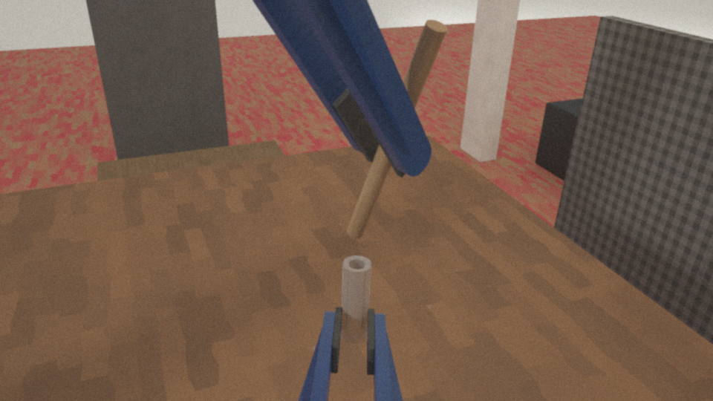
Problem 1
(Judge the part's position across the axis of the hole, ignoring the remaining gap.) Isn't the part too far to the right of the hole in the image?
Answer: No
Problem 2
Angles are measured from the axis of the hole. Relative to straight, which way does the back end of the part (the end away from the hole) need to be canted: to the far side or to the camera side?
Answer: Far side
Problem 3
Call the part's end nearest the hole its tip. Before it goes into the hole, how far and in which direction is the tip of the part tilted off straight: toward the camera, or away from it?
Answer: 16° away from the camera
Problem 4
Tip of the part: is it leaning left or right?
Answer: Left.
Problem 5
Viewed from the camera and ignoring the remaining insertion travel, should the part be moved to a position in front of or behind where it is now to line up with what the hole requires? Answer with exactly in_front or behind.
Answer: behind
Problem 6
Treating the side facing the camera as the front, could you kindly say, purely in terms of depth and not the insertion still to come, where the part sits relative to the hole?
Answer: In front of it
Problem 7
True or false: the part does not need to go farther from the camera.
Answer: False
